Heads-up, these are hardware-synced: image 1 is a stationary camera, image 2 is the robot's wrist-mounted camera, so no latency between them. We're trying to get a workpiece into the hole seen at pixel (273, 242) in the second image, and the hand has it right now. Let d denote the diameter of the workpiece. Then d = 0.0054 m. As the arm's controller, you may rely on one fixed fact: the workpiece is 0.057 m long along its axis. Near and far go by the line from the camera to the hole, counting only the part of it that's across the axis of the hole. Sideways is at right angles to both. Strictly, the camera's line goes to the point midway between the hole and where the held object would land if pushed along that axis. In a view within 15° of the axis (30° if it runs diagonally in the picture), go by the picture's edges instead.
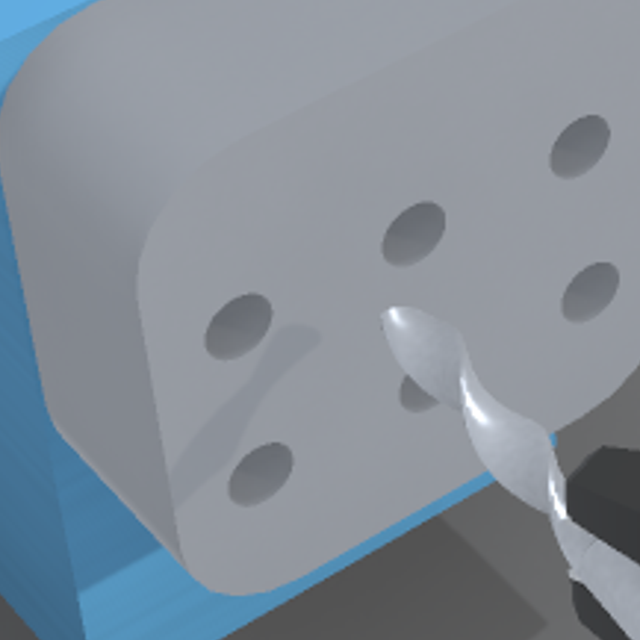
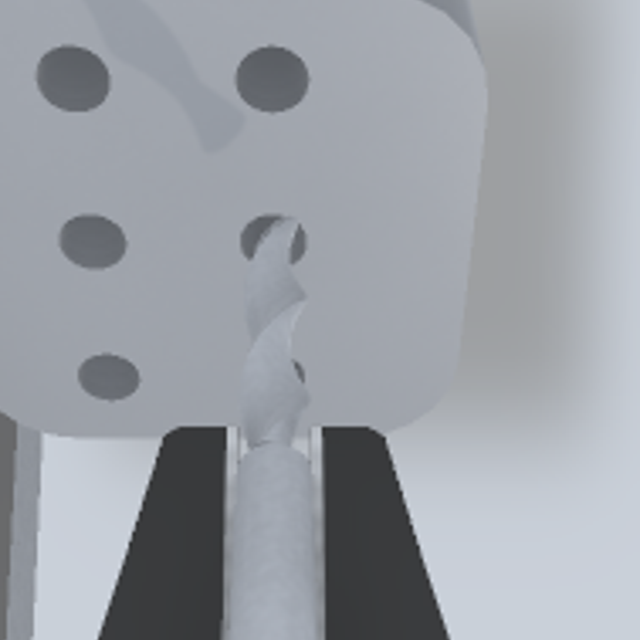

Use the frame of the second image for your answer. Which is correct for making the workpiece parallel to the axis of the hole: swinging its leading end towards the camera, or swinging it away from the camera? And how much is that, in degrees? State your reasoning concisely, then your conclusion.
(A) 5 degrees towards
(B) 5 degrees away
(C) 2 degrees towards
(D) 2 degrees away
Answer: If it were straight, the workpiece would be seen about 36° from end-on
It's seen about 31° from end-on
Its tail end leans 36 - 31 = 5° towards the camera, so its leading end points away from the camera
So: A
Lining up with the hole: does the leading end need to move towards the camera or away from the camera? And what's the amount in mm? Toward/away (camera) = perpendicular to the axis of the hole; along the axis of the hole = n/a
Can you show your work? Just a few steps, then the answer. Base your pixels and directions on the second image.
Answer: The second image: leading end at (276, 238), hole at (273, 242)
The first image: leading end at (405, 319), hole at (414, 234)
Let g be the gap along the axis, d the offset away from the second image's camera, and s the offset to the right in the second image
s ≈ 0.2 mm
In the second image it looks -0.4 mm out along the axis: 0.59 g + 0.81 d = -0.4
In the first image it looks 5.6 mm across the axis (down is positive): -0.87 d - 0.49 s = 5.6
Solving: g = 8.3 mm, d = -6.5 mm
So: away, 6.5 mm
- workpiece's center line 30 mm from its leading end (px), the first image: (594, 541)
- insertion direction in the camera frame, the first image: [-0.65, -0.47, 0.60]
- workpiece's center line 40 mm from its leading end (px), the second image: (273, 551)
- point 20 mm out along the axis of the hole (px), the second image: (272, 381)
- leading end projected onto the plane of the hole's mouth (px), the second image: (276, 184)
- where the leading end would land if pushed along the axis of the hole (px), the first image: (348, 266)
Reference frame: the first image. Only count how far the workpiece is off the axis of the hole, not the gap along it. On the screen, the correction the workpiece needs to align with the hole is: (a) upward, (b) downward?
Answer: (a) upward
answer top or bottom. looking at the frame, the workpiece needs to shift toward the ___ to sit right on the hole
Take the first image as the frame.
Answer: top
